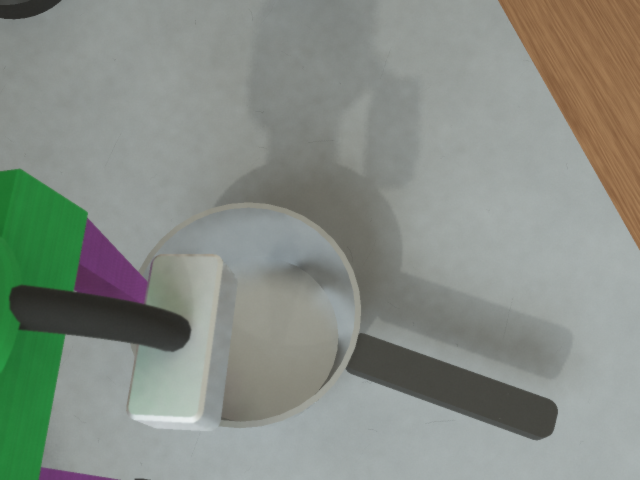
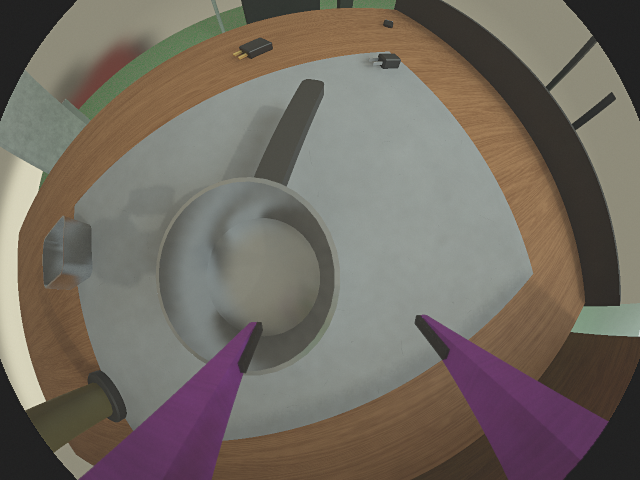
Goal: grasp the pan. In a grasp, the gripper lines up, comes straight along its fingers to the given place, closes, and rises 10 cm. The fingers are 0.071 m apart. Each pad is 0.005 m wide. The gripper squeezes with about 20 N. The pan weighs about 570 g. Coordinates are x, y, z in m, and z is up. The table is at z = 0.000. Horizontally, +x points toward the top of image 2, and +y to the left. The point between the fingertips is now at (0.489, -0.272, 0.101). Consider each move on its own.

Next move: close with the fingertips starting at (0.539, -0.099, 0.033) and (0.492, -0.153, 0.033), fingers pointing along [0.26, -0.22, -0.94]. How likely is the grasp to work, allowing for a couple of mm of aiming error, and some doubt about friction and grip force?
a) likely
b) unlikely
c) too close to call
b

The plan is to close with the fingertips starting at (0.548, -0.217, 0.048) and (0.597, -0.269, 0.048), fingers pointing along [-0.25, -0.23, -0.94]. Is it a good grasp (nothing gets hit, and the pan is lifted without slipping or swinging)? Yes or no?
No

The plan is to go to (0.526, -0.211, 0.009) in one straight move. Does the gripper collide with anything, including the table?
Yes.

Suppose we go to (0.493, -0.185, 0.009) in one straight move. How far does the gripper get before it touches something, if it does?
About 0.054 m
